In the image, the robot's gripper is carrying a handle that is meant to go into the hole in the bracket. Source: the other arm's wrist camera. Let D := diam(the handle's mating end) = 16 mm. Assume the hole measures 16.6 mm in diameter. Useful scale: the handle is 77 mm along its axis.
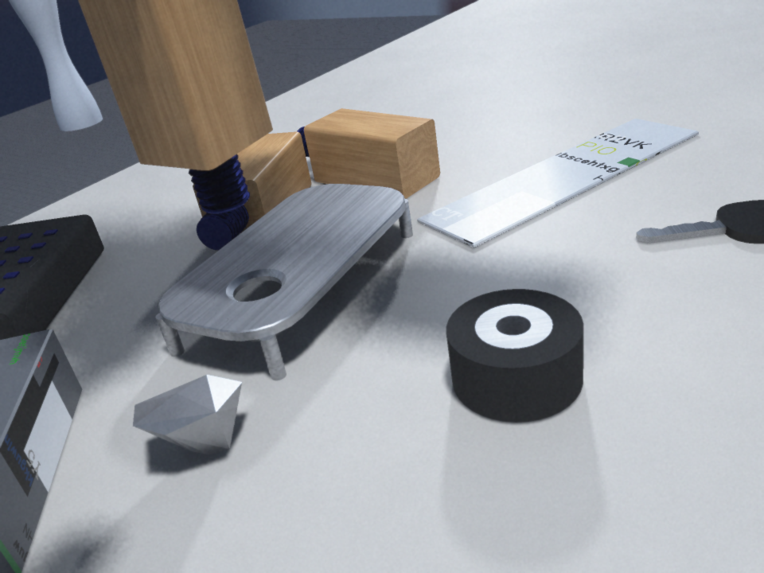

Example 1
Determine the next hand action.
Shift the handle 1.9 mm right and 2.6 mm to the near side. Then slide it straight in.
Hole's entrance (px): (256, 284)
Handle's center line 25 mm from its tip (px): (201, 126)
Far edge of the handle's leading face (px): (223, 193)
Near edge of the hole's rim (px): (259, 296)
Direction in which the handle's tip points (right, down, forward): [0.17, 0.82, 0.54]
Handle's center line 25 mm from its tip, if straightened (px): (203, 125)
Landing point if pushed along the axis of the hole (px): (249, 282)
